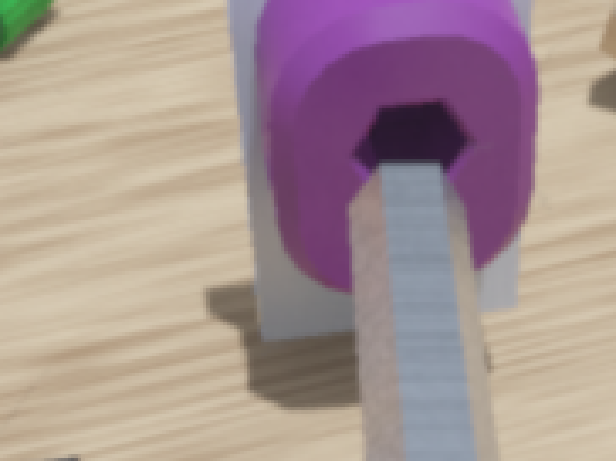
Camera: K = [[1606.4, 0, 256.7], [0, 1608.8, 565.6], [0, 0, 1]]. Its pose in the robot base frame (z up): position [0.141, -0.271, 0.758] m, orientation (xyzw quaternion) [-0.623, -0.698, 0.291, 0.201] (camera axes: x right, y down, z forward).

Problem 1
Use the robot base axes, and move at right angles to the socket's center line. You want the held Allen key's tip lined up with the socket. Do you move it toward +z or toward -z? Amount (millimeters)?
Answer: -z, 2.6 mm
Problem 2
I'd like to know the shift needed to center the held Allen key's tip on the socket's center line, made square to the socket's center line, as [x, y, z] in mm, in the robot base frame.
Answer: [-0.6, 2.2, -2.6]
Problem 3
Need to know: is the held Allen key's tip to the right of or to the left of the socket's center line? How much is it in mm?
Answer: left, 1.7 mm
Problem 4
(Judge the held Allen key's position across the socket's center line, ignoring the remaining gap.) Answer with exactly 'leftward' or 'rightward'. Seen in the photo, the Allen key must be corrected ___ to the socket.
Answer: rightward
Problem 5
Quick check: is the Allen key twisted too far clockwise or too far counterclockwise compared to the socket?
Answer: clockwise
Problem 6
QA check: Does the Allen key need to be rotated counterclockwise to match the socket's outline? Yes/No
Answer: Yes
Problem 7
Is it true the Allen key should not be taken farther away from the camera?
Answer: No
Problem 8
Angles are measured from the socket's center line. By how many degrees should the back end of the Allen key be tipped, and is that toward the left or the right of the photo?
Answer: 6°, toward the right.
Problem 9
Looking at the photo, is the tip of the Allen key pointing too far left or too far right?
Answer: It's pointing too far right.
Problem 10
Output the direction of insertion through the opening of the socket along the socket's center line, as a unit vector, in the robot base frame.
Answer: [-0.97, -0.25, 0.00]
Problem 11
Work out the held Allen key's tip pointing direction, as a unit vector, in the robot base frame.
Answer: [-0.99, -0.14, 0.00]
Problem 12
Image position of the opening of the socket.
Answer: [412, 151]
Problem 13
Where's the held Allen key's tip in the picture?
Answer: [406, 202]
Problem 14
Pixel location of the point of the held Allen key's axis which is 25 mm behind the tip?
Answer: [428, 422]
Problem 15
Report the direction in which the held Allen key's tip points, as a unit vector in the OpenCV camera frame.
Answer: [0.00, -0.75, 0.66]
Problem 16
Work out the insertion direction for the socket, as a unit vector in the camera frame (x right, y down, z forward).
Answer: [-0.11, -0.74, 0.66]
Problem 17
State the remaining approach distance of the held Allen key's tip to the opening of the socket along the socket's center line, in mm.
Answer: 10.4 mm
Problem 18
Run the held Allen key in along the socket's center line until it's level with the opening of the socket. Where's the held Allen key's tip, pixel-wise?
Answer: [385, 128]
